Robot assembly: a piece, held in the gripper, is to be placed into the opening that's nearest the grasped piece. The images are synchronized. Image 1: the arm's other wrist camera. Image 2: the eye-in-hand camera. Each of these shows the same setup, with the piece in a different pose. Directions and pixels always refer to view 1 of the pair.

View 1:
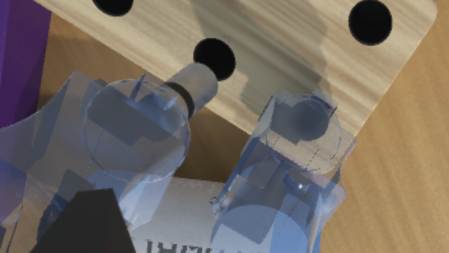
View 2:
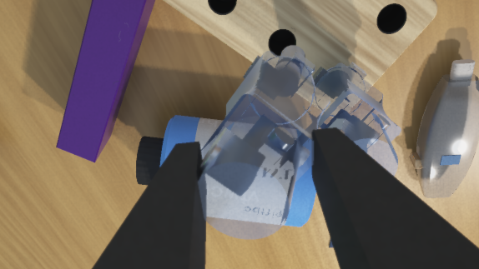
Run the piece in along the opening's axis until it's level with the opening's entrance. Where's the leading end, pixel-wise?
(224, 51)
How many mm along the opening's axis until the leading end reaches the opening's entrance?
20.7 mm

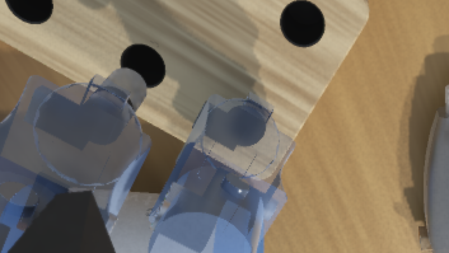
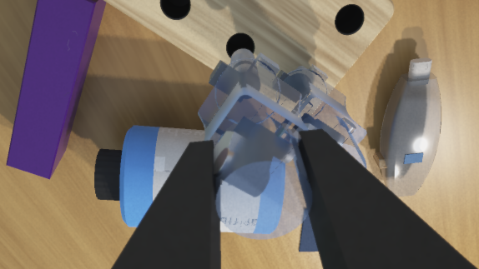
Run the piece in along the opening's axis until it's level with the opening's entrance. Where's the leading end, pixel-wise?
(143, 66)
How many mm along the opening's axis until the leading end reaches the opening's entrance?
13.4 mm

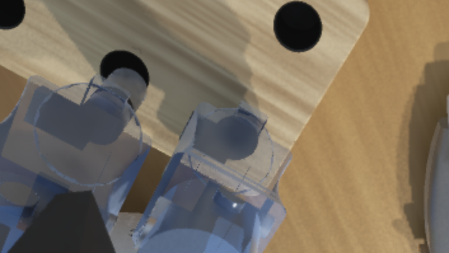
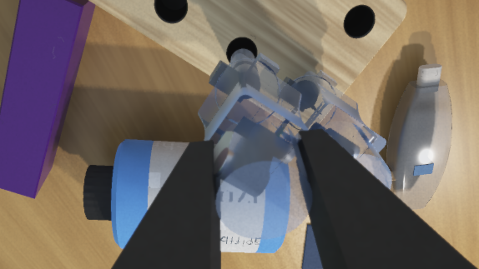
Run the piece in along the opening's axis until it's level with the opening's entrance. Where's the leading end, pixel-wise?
(128, 86)
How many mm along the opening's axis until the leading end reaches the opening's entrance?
0.3 mm

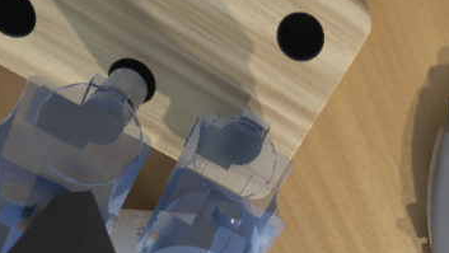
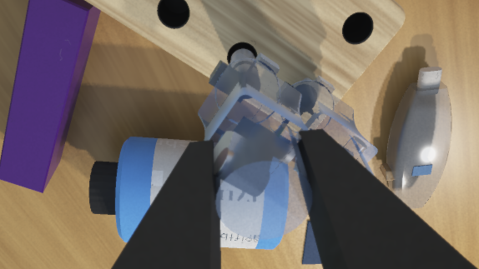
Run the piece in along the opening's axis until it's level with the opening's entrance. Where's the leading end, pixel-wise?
(132, 81)
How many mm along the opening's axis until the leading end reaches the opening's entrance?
3.2 mm
